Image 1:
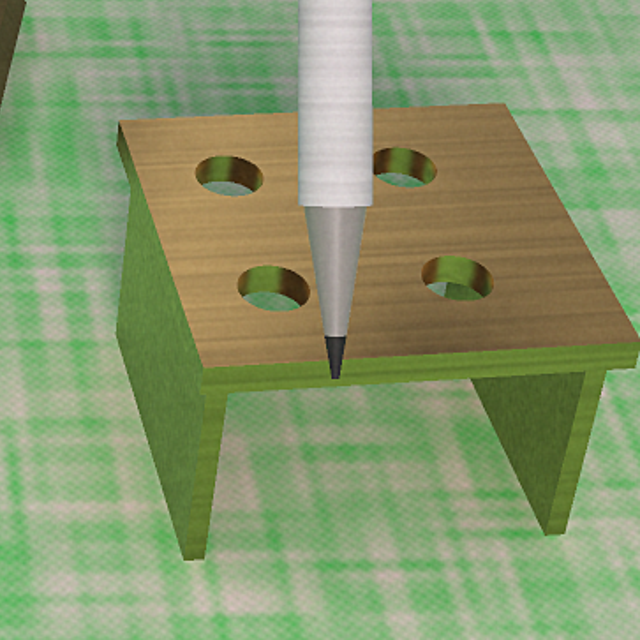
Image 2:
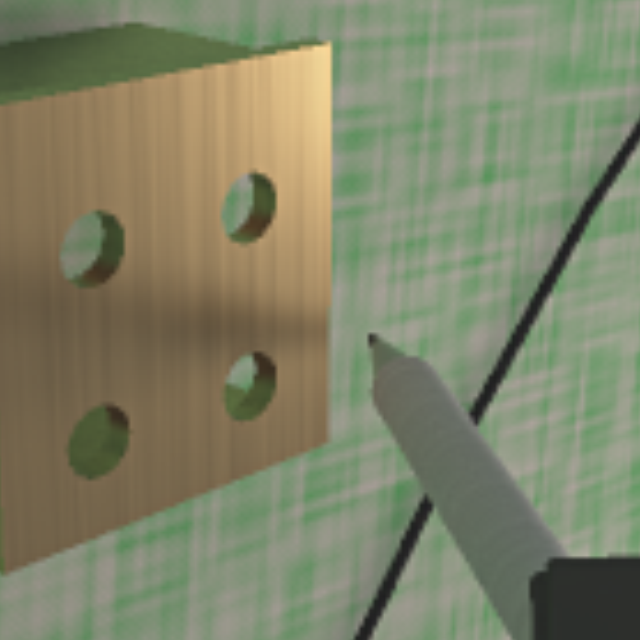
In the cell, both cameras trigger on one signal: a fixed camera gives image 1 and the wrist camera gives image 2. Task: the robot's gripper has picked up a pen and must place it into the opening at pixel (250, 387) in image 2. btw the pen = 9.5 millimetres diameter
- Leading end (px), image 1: (335, 378)
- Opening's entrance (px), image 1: (273, 288)
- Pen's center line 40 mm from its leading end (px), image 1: (334, 69)
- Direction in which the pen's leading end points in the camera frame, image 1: [0.00, 1.00, 0.01]
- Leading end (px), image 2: (371, 336)
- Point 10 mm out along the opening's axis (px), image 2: (300, 407)
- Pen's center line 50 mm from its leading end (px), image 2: (458, 469)
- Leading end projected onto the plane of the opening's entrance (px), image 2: (360, 332)
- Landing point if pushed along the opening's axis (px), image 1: (333, 392)

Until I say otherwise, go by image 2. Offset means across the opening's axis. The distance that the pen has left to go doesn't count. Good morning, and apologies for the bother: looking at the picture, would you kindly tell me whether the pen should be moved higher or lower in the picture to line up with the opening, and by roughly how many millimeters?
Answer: Lower, by 13.0 mm

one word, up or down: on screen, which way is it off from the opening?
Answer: up

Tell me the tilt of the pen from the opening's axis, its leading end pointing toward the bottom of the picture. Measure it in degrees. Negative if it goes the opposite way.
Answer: -14

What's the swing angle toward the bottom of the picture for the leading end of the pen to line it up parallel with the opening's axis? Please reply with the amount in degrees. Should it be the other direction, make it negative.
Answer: 14

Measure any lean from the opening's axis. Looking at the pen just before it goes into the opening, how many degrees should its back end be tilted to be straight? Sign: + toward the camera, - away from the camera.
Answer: -31°

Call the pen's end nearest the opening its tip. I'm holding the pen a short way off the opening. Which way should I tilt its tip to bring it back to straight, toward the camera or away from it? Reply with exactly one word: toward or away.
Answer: toward

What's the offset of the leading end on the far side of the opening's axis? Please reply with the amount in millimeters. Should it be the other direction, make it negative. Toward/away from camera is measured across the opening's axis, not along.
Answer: 17.6

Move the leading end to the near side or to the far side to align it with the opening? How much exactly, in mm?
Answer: Near side, 17.6 mm
